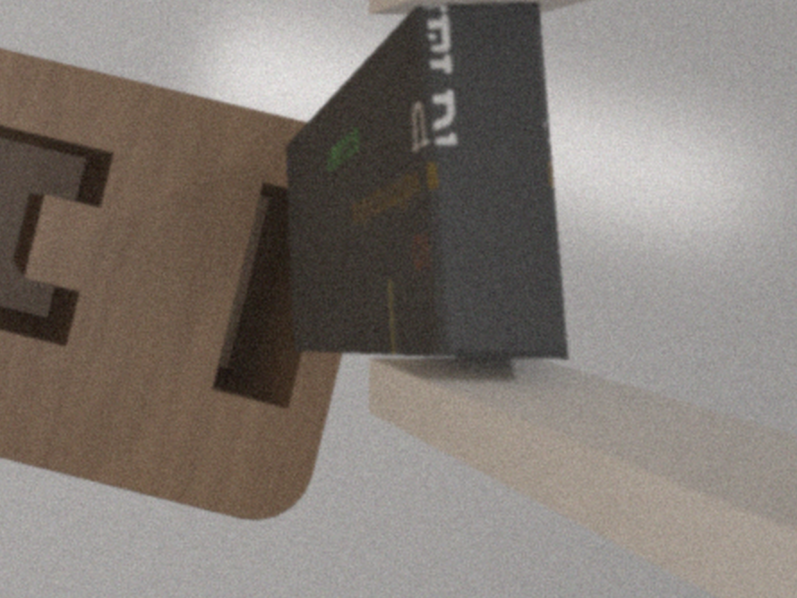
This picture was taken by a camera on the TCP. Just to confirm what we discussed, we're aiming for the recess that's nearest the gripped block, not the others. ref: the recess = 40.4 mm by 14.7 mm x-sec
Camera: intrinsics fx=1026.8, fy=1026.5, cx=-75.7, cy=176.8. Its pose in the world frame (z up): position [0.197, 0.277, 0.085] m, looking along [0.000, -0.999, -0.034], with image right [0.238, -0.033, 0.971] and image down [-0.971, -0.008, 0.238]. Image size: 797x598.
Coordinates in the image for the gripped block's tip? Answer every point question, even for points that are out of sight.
(323, 247)

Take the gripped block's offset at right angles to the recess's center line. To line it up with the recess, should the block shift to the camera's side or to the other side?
the camera's side

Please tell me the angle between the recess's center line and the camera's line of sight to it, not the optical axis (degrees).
17.9 degrees

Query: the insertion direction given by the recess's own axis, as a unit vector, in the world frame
[0.00, -1.00, 0.00]

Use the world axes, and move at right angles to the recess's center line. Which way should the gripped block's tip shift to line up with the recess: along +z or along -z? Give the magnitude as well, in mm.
-z, 4.9 mm

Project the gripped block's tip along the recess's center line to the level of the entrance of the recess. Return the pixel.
(315, 245)

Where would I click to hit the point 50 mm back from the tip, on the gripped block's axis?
(401, 213)

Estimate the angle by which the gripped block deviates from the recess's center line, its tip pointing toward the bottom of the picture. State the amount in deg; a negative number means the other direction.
6.4

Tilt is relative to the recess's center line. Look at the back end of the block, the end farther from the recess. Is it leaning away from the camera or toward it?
Toward it

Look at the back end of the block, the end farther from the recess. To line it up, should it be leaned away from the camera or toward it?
Away

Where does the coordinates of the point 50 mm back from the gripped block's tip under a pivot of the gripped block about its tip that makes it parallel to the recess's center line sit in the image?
(455, 269)

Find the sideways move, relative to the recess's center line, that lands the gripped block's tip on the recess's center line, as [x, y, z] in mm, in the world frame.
[-10.9, 0.0, -4.9]

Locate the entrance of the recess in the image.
(275, 295)

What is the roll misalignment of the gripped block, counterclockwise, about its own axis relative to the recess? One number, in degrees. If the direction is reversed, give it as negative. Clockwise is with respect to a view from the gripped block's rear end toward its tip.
13.8

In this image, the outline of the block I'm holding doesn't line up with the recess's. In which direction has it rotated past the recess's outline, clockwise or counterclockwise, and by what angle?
Counterclockwise, 13.8°.

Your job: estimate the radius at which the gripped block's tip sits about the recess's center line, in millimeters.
11.9 mm

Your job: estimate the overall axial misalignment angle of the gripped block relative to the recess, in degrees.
11.6 degrees
